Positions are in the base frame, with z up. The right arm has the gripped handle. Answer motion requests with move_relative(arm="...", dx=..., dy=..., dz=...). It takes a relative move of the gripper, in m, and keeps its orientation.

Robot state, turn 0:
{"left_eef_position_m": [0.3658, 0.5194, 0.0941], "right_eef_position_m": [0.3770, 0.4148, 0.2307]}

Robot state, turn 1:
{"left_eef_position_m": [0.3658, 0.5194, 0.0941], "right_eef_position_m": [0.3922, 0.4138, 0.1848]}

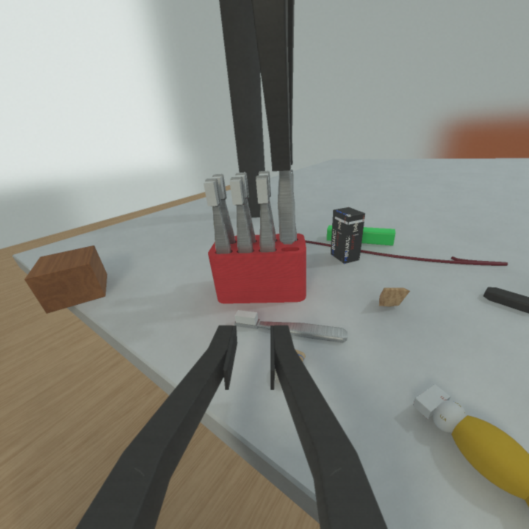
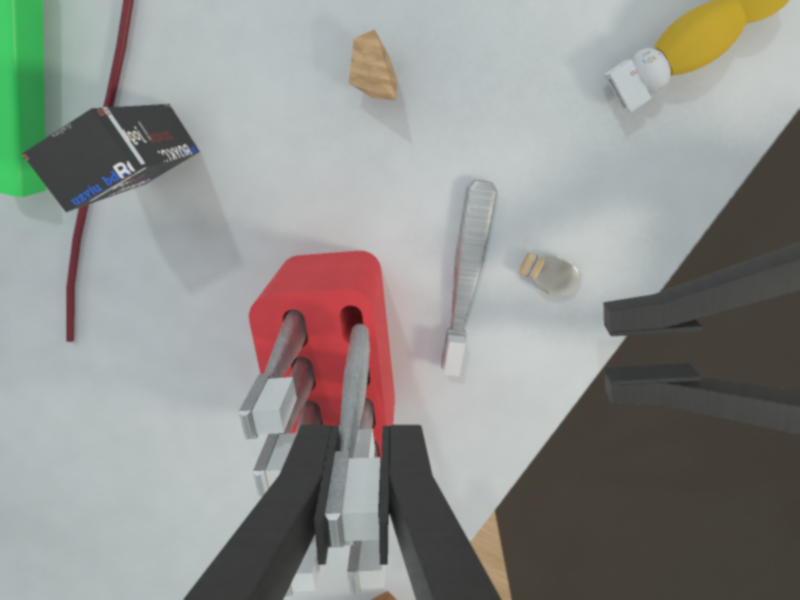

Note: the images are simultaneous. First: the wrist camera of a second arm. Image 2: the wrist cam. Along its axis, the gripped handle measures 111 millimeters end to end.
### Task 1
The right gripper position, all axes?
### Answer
[0.3922, 0.4138, 0.1848]
